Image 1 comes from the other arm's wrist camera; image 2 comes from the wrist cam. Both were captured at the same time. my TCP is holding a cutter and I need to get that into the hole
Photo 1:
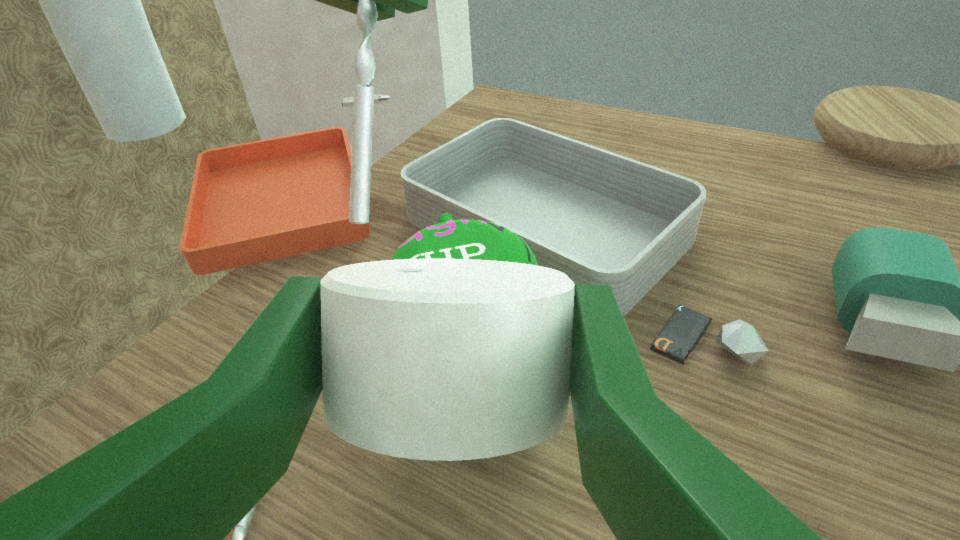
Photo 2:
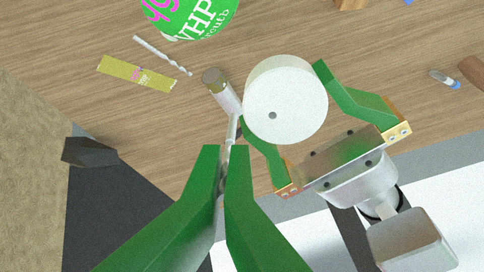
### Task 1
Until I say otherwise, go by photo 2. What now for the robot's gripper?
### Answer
Tilt the cutter's back end 2 degrees away from the camera, pivoting on its leading end. Move the cutter 21 mm right and 2 mm away from the camera. Then slide it straight in.
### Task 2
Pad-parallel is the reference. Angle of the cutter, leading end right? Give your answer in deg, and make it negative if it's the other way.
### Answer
0
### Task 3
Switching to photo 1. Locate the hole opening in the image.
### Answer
[411, 270]
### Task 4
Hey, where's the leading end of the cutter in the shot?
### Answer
[358, 223]
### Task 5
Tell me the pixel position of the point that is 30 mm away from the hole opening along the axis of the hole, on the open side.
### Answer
[411, 109]
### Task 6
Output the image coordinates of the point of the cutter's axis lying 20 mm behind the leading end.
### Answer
[362, 130]
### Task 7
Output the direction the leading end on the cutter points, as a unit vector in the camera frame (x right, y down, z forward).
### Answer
[-0.07, 0.99, 0.13]
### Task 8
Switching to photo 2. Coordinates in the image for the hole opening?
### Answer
[272, 115]
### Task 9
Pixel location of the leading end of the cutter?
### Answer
[233, 115]
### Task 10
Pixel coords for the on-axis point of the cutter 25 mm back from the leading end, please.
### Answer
[230, 138]
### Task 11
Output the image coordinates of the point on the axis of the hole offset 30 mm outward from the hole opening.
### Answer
[274, 144]
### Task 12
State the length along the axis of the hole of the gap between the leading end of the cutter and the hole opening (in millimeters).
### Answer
8
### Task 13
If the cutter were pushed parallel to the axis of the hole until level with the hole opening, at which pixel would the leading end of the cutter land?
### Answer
[235, 109]
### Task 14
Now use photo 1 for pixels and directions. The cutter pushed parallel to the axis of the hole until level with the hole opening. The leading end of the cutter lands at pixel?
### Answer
[359, 259]
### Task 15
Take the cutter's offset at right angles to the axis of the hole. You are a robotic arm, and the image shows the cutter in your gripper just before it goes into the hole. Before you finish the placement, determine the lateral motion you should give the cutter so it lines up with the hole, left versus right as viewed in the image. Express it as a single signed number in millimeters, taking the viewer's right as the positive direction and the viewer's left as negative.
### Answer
+10 mm
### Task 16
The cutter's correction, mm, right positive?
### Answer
10 mm
